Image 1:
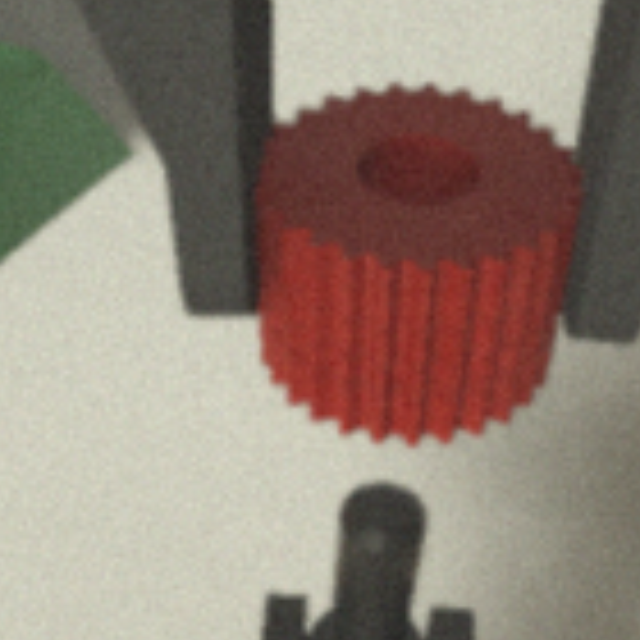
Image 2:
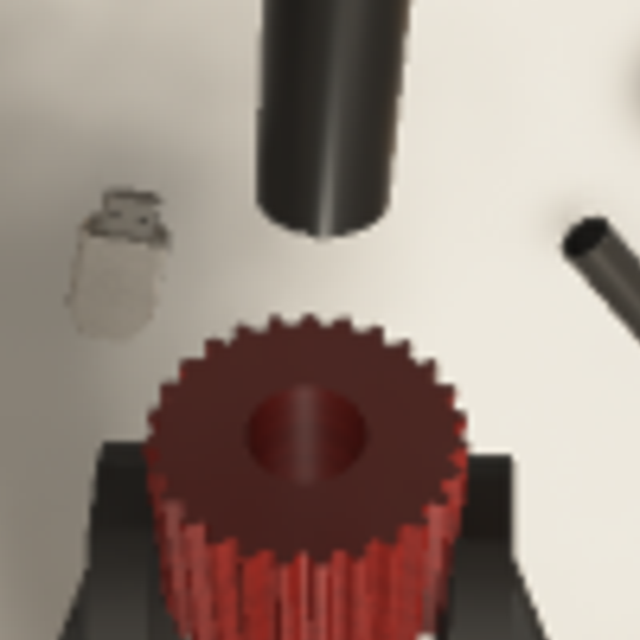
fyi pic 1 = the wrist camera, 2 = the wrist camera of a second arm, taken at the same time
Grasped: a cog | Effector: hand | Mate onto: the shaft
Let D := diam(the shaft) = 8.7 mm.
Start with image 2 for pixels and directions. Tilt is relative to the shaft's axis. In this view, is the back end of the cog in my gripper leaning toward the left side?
No

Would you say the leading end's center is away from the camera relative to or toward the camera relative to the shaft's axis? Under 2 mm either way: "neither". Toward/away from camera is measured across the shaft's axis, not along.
neither
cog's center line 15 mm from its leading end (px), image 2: (307, 545)
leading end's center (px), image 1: (406, 342)
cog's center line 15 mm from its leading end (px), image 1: (416, 206)
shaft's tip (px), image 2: (321, 210)
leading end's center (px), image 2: (306, 433)

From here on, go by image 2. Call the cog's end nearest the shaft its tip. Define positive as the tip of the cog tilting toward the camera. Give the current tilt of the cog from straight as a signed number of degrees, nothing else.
5
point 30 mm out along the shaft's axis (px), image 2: (301, 504)
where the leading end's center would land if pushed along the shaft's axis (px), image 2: (322, 195)
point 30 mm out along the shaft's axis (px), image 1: (412, 305)
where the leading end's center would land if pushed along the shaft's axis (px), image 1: (385, 496)
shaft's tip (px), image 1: (384, 508)

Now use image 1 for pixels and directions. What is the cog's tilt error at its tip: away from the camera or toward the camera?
The tip is off by 5° toward the camera.

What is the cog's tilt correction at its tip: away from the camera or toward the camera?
The tip needs 5° away from the camera.
